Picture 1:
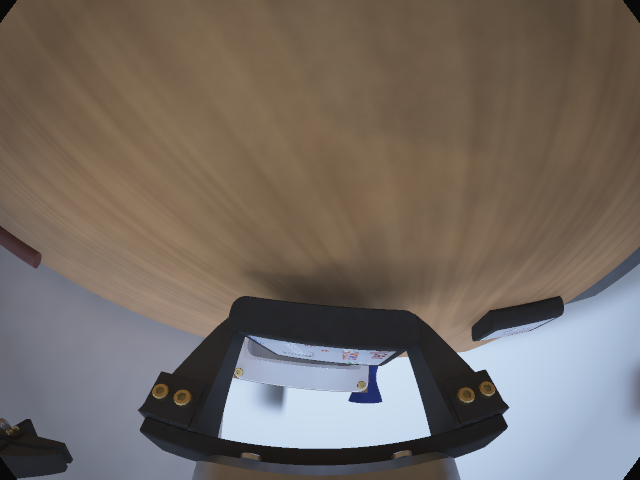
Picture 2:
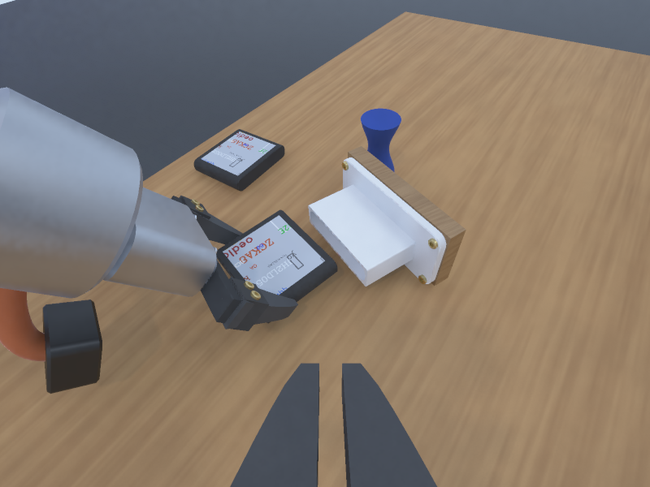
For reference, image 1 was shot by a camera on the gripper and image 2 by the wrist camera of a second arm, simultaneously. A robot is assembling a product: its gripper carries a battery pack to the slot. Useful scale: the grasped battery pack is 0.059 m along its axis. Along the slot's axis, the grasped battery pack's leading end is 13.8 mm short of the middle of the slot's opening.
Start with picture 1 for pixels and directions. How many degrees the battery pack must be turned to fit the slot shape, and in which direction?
3° counterclockwise
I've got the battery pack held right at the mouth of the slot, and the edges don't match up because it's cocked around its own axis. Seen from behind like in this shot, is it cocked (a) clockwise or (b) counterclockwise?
a
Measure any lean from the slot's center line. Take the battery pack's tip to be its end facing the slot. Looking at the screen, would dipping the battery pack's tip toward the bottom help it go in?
No
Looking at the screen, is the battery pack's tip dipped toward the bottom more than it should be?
Yes
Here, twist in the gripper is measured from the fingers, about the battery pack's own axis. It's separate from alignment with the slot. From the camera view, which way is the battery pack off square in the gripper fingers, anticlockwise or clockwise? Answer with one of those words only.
clockwise
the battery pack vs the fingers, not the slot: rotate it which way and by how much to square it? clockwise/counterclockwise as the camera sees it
counterclockwise, 8°
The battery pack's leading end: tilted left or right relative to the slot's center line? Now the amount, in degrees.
6° right
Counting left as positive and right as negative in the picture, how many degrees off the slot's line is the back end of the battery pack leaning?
6°
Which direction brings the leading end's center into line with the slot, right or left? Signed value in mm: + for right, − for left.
-16.0
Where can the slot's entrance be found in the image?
(302, 350)
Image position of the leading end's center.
(329, 350)
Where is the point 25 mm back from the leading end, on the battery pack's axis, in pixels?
(326, 342)
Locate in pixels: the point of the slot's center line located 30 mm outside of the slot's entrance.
(298, 346)
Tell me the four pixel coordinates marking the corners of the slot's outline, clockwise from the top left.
(249, 331), (358, 342), (357, 366), (246, 354)
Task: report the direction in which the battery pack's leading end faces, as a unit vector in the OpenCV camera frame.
[0.09, 0.58, 0.81]
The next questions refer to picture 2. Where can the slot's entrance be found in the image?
(335, 243)
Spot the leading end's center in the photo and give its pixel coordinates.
(307, 238)
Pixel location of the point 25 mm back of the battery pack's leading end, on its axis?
(279, 258)
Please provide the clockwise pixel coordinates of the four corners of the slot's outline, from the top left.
(309, 208), (365, 270), (364, 283), (311, 222)
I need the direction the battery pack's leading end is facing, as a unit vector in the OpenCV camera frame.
[0.77, -0.55, 0.32]
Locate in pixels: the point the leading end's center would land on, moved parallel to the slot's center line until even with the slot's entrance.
(323, 230)
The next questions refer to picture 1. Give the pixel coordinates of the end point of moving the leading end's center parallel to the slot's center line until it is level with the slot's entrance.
(328, 352)
